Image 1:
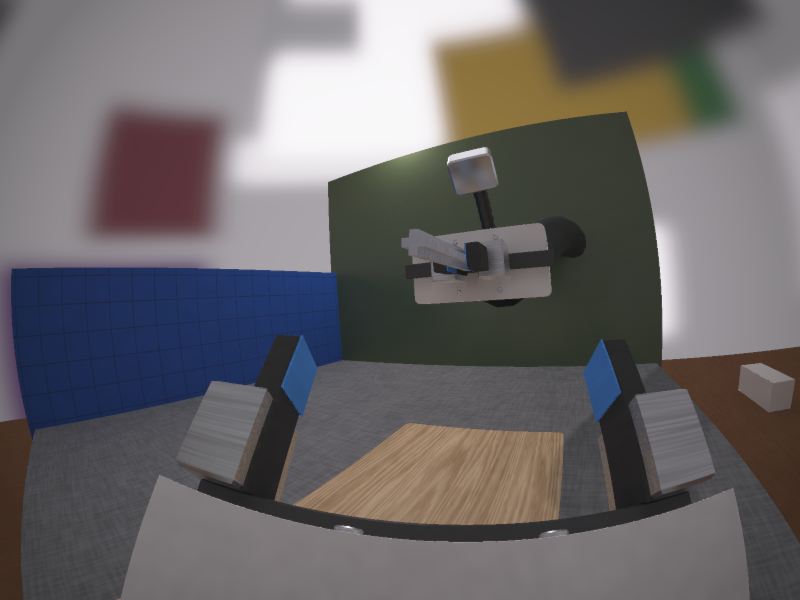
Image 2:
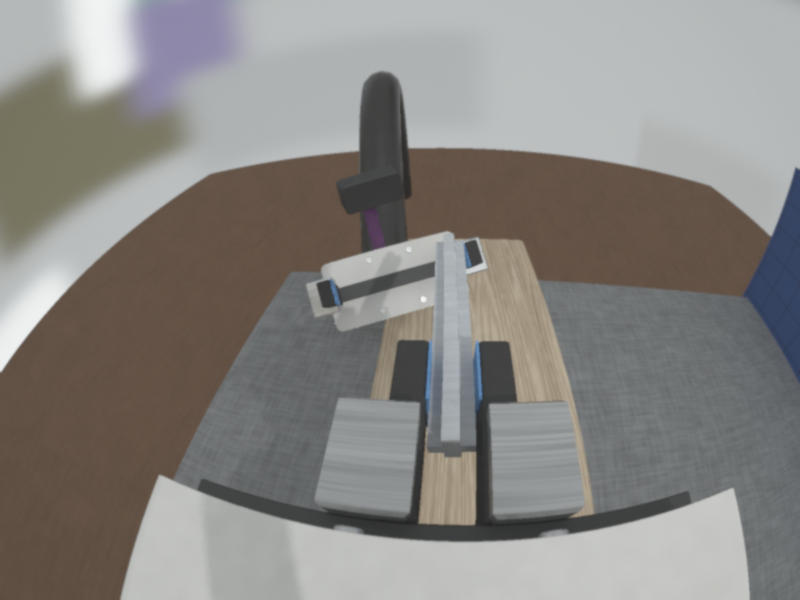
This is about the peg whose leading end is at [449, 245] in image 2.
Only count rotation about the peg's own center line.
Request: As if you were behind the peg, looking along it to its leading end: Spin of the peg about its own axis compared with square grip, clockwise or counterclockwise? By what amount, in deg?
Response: 6° counterclockwise
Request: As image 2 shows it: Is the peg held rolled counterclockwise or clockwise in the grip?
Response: Counterclockwise
